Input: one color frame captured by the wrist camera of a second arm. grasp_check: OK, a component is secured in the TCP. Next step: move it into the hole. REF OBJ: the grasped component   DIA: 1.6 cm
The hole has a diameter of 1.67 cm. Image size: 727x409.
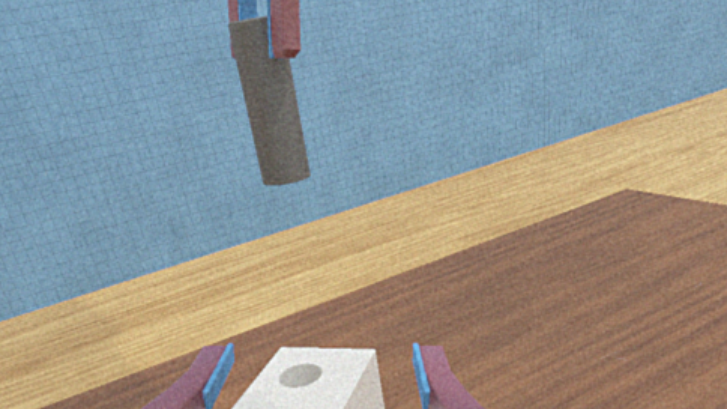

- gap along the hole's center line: 69.0 mm
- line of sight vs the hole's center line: 60°
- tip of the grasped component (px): (286, 179)
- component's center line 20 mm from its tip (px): (273, 114)
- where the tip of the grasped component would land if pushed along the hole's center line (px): (324, 358)
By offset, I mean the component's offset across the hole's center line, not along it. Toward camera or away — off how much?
8.2 mm away from the camera.
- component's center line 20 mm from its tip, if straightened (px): (273, 115)
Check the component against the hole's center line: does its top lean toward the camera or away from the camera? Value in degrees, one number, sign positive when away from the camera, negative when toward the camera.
0
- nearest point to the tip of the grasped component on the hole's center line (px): (257, 190)
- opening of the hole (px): (300, 375)
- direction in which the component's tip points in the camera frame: [0.15, 0.87, 0.47]
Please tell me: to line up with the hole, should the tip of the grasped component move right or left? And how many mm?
10.1 mm left
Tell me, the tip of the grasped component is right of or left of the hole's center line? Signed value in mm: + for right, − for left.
10.1
